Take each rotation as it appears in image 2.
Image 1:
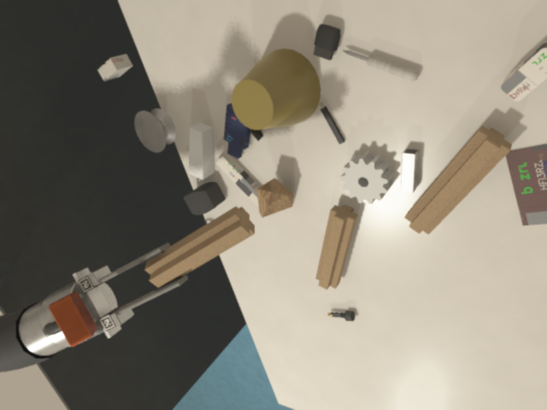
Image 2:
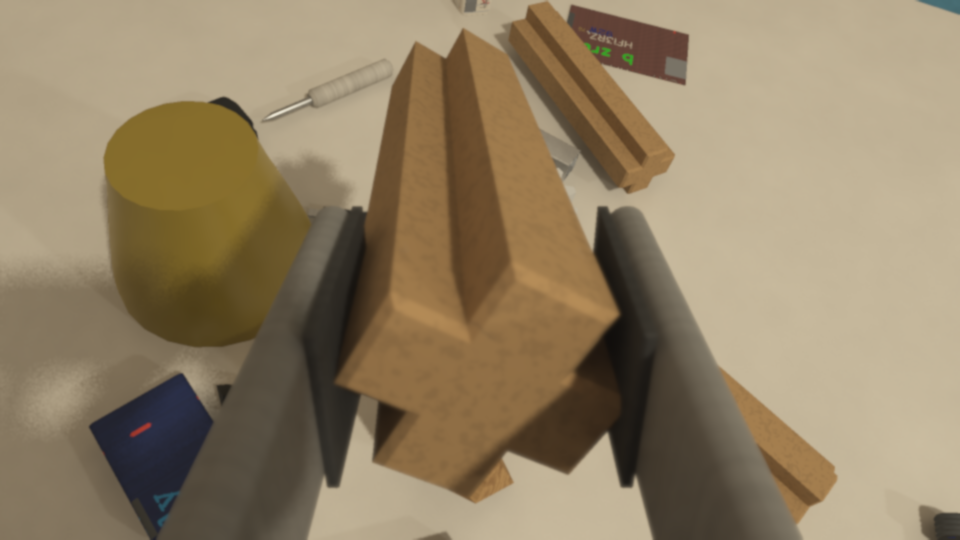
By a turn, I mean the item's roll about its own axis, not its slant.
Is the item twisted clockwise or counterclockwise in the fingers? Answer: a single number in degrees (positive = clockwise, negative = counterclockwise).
31
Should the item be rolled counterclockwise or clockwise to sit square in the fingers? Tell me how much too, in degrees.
31 deg counterclockwise
